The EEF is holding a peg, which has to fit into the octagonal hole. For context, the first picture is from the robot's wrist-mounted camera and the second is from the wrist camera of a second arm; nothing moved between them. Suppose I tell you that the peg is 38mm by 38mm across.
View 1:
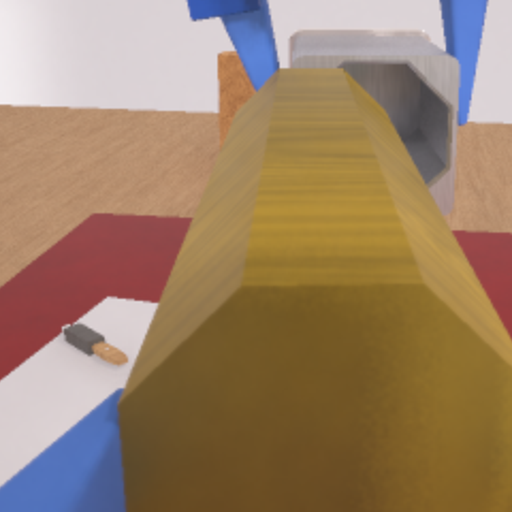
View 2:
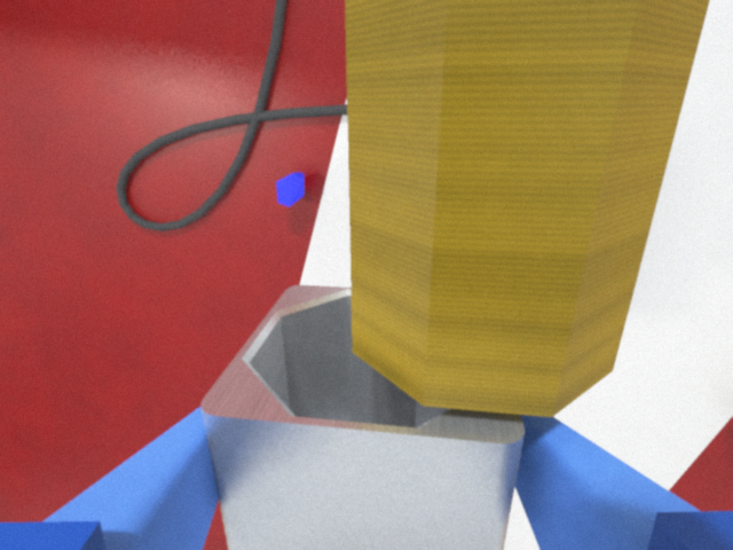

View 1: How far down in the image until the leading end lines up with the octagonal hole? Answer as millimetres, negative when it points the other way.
0.0
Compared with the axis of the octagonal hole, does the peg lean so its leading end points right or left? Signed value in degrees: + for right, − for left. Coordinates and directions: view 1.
0
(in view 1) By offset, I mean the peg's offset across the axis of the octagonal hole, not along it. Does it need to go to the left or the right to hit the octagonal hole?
right
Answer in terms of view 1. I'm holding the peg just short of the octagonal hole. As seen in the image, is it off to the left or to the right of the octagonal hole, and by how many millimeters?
To the left, 16.7 mm
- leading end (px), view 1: [311, 141]
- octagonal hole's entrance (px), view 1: [374, 138]
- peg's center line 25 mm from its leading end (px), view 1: [312, 166]
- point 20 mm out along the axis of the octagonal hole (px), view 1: [382, 157]
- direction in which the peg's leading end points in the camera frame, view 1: [-0.05, -0.26, 0.96]
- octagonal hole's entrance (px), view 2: [373, 340]
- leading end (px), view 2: [472, 334]
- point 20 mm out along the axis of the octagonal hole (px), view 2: [373, 228]
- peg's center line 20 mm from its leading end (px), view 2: [485, 217]
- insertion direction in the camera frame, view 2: [0.00, 0.92, 0.38]
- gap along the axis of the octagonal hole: 2.3 mm
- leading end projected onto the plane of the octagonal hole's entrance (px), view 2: [471, 346]
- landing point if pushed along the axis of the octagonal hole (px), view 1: [311, 139]
